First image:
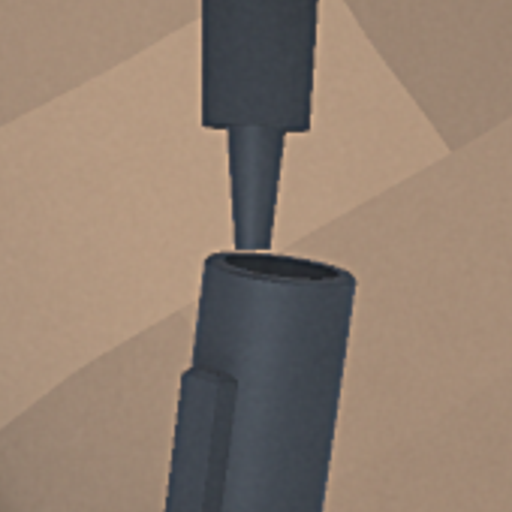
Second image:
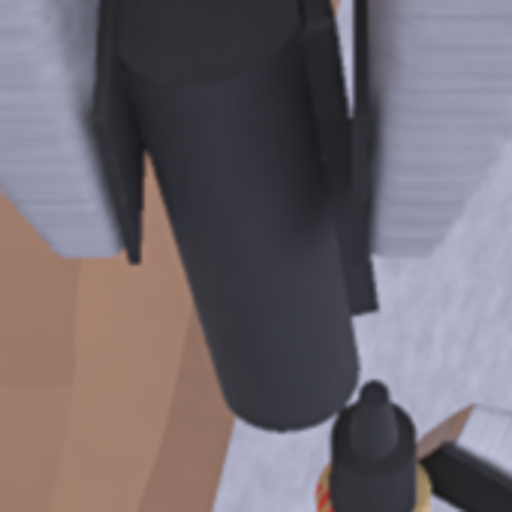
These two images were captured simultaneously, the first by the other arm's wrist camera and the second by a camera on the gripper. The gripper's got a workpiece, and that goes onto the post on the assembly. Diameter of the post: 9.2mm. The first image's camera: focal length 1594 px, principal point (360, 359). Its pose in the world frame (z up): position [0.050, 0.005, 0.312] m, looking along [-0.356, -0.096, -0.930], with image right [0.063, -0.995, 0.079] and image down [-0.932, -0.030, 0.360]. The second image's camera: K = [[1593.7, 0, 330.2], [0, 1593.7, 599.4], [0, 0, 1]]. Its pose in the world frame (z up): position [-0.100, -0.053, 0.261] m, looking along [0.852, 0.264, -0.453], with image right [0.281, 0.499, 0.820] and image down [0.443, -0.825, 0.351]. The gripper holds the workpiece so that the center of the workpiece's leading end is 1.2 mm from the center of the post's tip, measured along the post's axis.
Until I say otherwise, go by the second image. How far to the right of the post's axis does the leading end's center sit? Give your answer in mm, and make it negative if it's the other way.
-7.3
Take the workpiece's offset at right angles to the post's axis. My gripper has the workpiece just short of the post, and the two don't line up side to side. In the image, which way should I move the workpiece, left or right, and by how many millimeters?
Right, 7.3 mm
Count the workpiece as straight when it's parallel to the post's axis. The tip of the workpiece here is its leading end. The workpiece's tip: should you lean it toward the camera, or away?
away
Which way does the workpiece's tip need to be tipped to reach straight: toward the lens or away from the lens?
Away from the lens, by 10°.
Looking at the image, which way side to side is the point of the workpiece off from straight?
Right
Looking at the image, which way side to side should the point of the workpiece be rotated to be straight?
Left
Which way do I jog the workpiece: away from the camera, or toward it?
toward
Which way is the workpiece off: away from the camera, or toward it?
away
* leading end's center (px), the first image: (281, 266)
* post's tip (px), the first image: (252, 249)
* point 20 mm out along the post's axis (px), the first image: (244, 506)
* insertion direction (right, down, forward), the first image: [0.04, -1.00, -0.06]
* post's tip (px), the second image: (374, 393)
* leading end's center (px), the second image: (290, 375)
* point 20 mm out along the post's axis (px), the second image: (375, 279)
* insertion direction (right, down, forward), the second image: [0.02, 0.32, 0.95]
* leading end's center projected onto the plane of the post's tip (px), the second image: (290, 381)
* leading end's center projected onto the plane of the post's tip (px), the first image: (281, 251)
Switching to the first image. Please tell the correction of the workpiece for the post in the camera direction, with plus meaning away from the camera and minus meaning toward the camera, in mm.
-7.1 mm
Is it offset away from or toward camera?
Away
